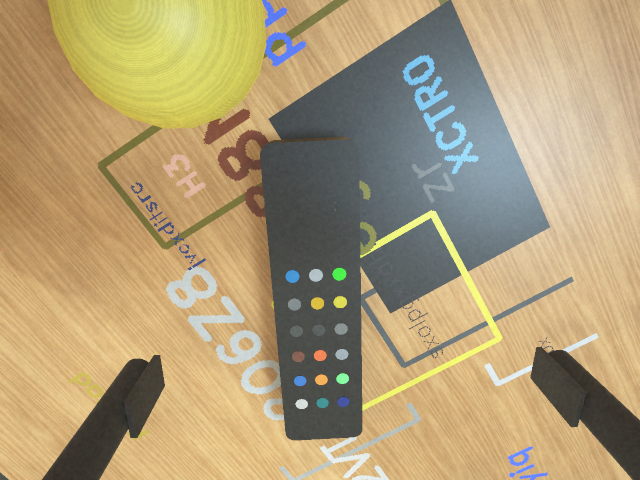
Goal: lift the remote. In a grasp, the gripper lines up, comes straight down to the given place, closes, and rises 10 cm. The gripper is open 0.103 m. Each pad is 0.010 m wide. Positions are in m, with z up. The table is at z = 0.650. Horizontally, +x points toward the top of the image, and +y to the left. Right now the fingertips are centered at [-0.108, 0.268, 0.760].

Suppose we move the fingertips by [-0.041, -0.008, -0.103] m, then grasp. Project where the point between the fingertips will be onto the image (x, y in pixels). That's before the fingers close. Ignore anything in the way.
[345, 313]

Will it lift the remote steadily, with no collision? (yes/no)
yes

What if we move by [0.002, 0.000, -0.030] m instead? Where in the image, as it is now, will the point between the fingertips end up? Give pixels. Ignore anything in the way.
[341, 307]
